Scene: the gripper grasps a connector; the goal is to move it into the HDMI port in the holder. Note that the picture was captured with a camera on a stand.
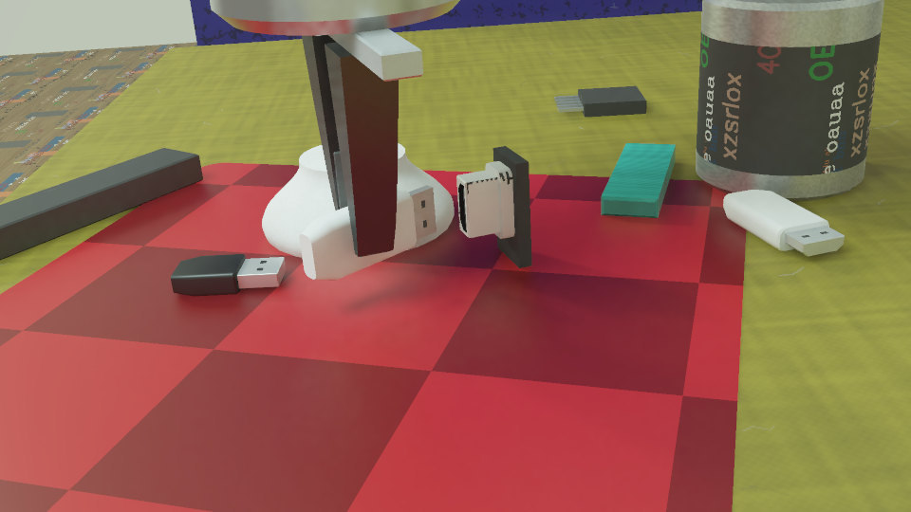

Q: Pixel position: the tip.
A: [430, 207]

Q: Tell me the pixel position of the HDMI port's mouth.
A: [462, 207]

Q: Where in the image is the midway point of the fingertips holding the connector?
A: [366, 241]

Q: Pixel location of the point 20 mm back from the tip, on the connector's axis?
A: [376, 229]

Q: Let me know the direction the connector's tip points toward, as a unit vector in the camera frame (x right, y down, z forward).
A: [0.74, -0.33, 0.58]

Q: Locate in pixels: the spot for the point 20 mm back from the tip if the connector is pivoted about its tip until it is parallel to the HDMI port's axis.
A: [363, 219]

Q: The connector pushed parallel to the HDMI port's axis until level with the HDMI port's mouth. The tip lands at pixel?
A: [460, 202]

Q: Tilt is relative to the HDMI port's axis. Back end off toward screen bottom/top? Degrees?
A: Toward screen bottom, 9°

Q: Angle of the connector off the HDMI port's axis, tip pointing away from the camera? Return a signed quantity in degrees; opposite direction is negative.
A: 20

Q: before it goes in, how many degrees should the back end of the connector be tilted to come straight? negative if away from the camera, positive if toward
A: -20°

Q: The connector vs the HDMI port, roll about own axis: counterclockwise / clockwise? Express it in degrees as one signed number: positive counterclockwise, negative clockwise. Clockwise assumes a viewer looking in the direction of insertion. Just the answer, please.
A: -1
